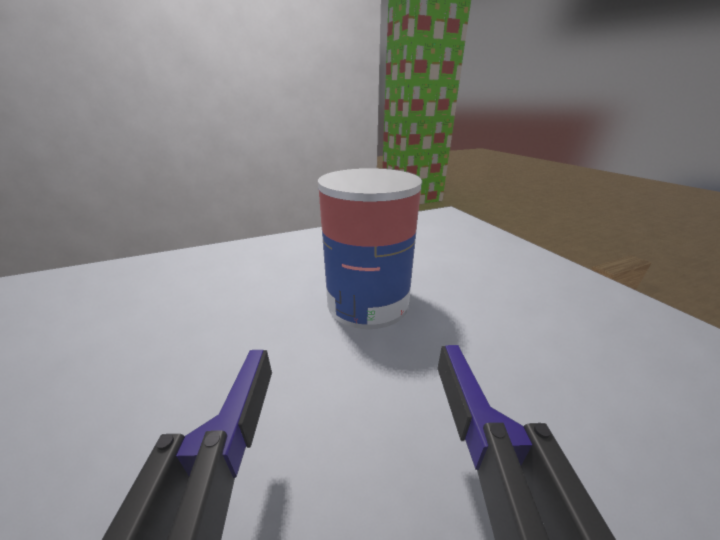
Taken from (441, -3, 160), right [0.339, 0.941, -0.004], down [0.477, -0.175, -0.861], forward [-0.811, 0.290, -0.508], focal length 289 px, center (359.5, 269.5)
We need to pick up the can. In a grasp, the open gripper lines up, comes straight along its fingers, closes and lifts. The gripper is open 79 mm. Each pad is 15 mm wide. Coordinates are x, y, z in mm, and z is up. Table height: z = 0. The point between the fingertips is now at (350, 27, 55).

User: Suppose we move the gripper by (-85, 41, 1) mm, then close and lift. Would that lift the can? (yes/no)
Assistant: no

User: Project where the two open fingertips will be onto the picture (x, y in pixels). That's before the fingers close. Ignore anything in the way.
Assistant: (317, 262) and (423, 260)

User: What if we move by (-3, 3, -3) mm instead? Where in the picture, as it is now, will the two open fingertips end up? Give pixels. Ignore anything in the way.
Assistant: (276, 358) and (439, 354)

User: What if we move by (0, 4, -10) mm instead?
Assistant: (282, 373) and (444, 369)

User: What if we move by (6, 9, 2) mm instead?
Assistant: (289, 362) and (462, 358)

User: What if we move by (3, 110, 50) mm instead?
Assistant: (491, 231) and (653, 229)

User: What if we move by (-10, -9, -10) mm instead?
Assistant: (252, 365) and (409, 362)

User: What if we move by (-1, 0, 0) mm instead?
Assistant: (269, 359) and (437, 355)

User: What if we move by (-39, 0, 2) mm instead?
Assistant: (263, 309) and (401, 306)

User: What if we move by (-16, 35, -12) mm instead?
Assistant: (335, 338) and (473, 335)
